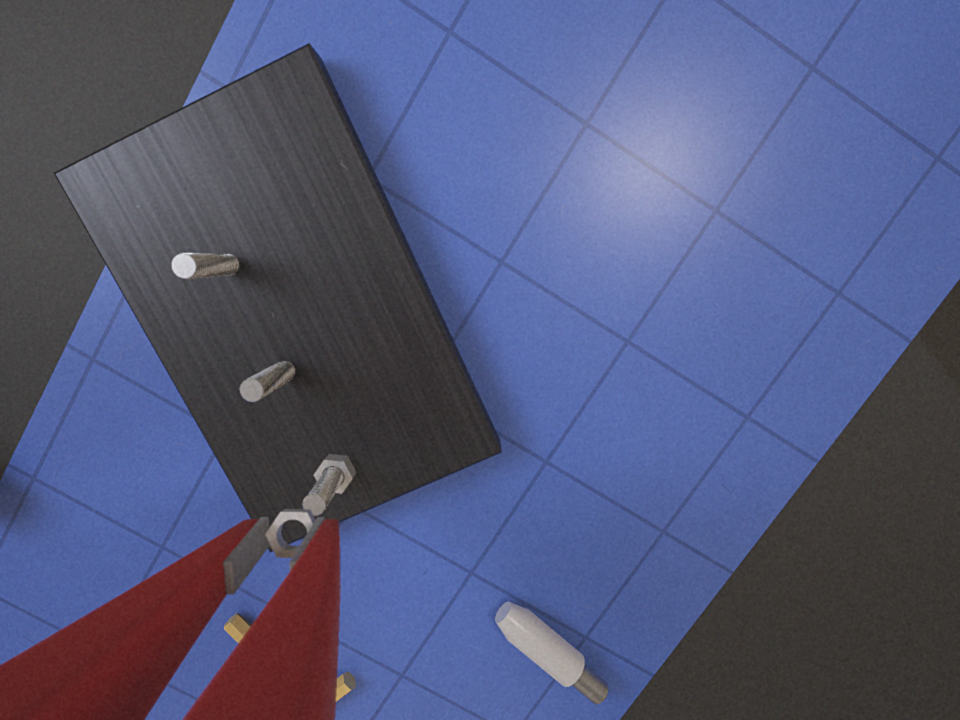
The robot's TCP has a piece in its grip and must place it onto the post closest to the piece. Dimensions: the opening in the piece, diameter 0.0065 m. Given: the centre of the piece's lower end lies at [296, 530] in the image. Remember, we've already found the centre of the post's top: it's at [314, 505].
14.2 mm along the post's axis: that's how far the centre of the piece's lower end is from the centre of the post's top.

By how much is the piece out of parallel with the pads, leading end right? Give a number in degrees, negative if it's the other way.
-8
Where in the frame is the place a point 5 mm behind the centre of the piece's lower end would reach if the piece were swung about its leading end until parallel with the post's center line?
[288, 541]
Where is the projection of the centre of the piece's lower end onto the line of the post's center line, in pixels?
[295, 533]
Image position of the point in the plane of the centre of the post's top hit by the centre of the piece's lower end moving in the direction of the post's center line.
[314, 503]
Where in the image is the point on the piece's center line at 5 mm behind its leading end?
[291, 534]
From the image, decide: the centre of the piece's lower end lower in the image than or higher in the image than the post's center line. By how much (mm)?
0.6 mm higher
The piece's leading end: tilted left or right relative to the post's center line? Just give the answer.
Left
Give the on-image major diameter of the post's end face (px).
23
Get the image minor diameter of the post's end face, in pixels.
21
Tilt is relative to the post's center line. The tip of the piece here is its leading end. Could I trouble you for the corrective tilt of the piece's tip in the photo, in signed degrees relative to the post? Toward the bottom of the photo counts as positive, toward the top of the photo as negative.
-18°
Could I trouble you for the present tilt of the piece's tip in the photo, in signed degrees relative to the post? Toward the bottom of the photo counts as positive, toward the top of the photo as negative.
+18°
